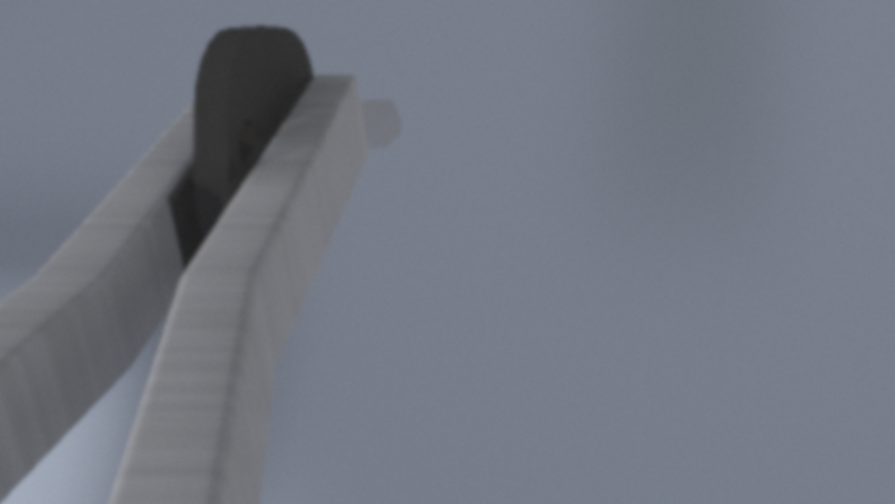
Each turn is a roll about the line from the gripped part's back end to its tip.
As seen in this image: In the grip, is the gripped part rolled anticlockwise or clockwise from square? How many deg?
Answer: 4° anticlockwise

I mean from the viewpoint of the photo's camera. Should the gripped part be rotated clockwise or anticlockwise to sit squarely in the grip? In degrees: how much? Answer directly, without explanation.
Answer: 4° clockwise
